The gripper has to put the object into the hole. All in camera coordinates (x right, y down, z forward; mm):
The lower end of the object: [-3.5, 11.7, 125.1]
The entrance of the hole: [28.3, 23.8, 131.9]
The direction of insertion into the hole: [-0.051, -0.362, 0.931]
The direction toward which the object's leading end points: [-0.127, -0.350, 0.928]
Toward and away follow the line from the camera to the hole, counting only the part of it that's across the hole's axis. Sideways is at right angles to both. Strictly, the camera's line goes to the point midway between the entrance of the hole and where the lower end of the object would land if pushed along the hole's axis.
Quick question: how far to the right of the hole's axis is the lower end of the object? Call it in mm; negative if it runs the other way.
-26.8
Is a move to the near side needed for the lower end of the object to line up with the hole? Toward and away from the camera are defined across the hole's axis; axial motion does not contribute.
No
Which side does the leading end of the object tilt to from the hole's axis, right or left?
Left
